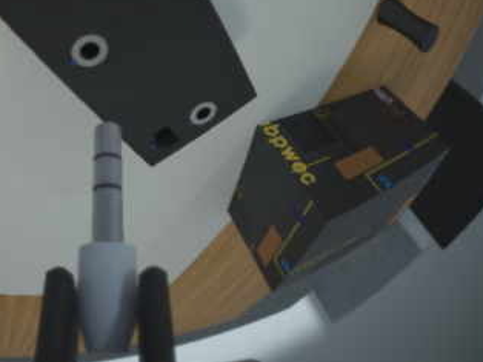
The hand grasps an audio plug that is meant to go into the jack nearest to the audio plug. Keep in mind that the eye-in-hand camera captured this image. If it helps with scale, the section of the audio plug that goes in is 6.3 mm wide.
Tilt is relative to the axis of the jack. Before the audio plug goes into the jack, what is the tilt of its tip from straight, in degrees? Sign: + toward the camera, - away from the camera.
+8°

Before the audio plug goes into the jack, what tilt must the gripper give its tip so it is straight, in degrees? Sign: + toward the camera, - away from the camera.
-8°

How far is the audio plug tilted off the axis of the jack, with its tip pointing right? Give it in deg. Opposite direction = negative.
16

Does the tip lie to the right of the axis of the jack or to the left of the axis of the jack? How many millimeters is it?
2.5 mm left

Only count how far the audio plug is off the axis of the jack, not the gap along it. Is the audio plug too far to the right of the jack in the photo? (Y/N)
N

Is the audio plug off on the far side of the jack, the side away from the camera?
No

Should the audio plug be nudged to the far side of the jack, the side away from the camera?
Yes
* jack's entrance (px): (89, 50)
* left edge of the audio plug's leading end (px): (98, 127)
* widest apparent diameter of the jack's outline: 21 px
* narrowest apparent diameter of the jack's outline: 18 px
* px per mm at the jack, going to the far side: 2.7
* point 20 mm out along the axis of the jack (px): (104, 89)
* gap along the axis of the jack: 34.5 mm
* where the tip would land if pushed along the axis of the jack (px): (81, 51)
